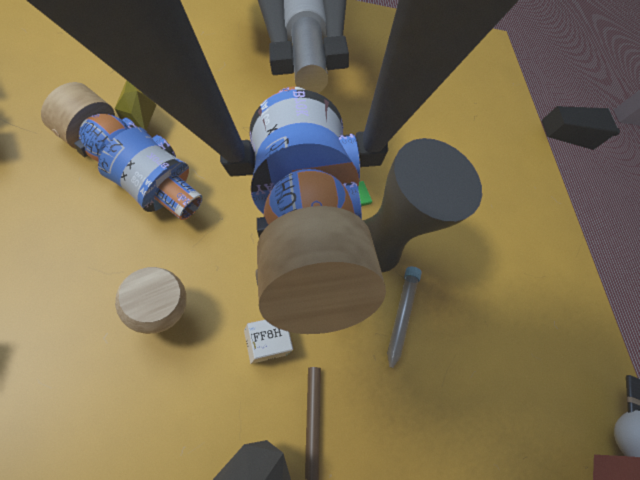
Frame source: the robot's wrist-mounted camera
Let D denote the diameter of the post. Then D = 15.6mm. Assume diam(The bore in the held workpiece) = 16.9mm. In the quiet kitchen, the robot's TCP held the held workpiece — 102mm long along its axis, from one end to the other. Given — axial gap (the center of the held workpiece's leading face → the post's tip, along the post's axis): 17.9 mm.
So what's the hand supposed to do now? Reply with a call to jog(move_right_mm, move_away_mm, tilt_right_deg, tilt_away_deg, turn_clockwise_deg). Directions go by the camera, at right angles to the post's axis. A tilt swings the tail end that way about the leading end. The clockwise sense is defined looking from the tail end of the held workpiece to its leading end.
jog(9.5, -0.5, -3, 8, 0)

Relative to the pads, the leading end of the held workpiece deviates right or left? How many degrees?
Left, 3 degrees

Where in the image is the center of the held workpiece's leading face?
(292, 107)

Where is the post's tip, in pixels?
(311, 79)

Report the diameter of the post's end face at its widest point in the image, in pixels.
33 px

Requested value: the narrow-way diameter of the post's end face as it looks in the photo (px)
29 px

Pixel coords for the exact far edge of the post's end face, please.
(312, 94)

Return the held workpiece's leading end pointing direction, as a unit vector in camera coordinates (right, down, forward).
[-0.13, -0.74, 0.66]

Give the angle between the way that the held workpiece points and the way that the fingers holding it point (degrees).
57 degrees

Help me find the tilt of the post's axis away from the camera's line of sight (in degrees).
35 degrees
